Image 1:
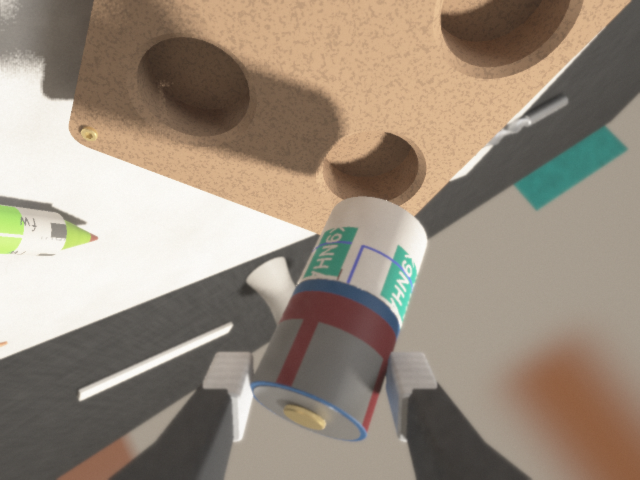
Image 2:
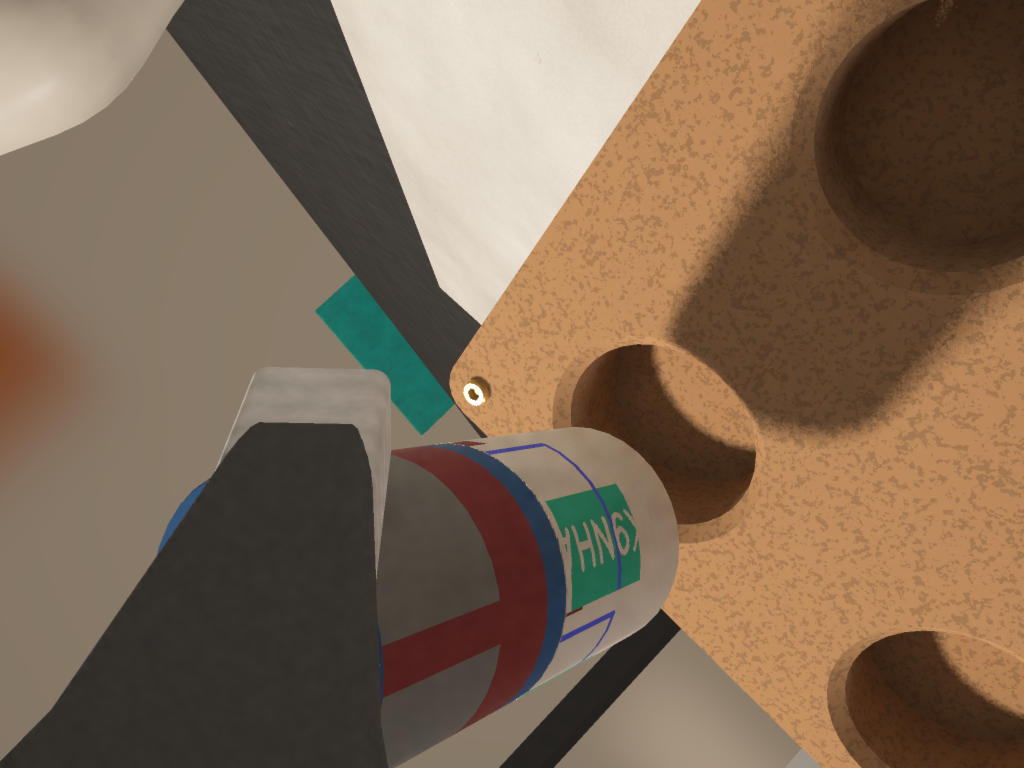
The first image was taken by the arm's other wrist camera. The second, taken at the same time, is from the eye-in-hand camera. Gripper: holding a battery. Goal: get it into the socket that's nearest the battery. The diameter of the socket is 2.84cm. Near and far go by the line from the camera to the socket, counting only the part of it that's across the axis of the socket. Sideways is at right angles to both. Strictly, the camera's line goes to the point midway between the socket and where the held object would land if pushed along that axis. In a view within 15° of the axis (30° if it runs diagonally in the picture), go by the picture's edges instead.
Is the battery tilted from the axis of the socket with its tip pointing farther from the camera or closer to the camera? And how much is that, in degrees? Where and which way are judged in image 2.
16° farther

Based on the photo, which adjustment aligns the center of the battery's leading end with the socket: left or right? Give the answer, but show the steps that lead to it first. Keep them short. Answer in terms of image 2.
Tip at (580, 534), socket at (652, 443)
Gap along the axis ≈ 23.6 mm
Pushed straight in, it lands at (661, 447)
Its miss has a component of 8.9 px right
Scale that way ≈ 7.23 px/mm
Offset = 8.9 / 7.23 = 1.2 mm
So: Left
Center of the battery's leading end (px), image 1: (377, 230)
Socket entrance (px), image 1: (370, 175)
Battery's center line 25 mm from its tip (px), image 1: (345, 311)
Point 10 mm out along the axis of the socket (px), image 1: (373, 198)
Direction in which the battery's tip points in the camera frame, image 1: [0.36, -0.76, 0.54]
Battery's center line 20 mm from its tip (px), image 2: (483, 566)
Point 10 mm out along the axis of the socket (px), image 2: (620, 477)
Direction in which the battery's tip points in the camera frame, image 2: [0.56, -0.03, 0.83]
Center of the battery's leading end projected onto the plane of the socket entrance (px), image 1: (371, 171)
